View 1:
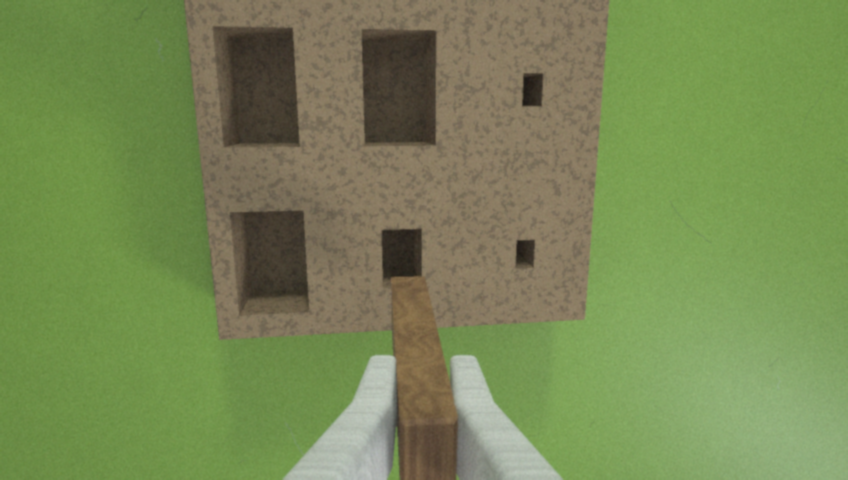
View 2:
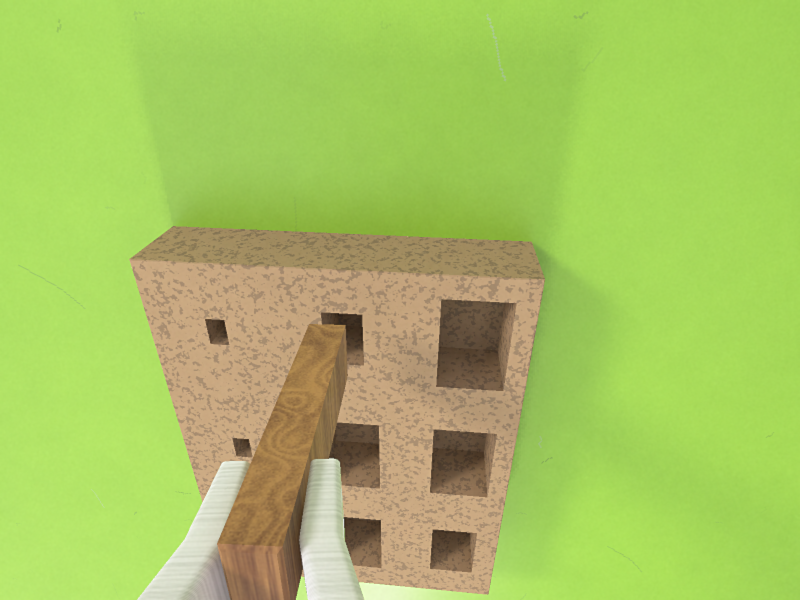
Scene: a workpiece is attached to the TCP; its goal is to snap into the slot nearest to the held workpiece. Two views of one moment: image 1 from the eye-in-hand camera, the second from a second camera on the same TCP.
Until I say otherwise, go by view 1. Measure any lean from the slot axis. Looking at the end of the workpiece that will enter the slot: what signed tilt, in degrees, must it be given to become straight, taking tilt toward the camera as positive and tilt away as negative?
-3°
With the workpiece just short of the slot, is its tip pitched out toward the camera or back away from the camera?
Out toward the camera
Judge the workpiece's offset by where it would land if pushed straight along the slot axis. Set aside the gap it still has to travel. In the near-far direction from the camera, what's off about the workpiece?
It's too far from the camera.
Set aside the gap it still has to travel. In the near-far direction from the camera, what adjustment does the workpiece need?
Move it nearer the camera.
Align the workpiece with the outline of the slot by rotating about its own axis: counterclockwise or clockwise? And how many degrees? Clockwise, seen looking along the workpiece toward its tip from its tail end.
0°
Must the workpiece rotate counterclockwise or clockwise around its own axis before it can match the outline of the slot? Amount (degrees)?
0°
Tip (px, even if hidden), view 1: [407, 302]
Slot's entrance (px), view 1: [402, 258]
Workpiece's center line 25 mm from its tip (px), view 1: [412, 334]
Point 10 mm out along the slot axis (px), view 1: [404, 266]
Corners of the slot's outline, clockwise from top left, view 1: [381, 229], [421, 228], [421, 286], [382, 288]
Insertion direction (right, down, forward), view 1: [-0.13, -0.23, 0.96]
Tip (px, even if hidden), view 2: [329, 349]
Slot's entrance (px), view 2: [343, 339]
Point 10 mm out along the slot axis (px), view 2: [337, 355]
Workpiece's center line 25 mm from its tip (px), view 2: [314, 395]
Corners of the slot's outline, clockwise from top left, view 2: [320, 312], [362, 314], [364, 365], [325, 363]
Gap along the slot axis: 21 mm
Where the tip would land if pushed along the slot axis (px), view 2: [341, 316]
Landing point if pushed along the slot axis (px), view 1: [402, 284]
